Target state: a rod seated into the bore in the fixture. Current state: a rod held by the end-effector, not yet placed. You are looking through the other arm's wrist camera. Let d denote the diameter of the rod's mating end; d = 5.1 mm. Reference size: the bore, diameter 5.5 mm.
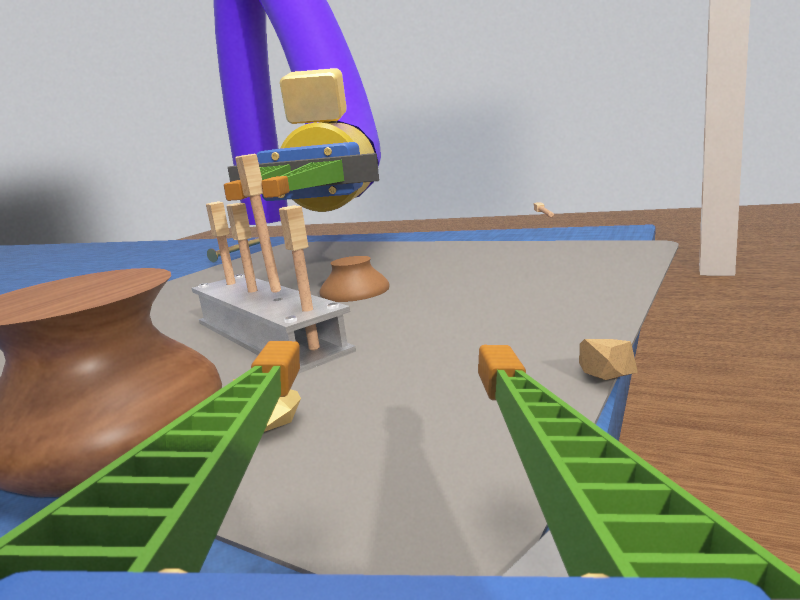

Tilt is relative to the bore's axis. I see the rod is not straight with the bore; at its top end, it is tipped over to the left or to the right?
It is tipped to the left.
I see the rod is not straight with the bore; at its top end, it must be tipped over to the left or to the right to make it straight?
It must be tipped to the right.
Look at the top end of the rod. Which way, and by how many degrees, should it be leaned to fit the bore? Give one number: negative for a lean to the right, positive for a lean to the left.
-2°
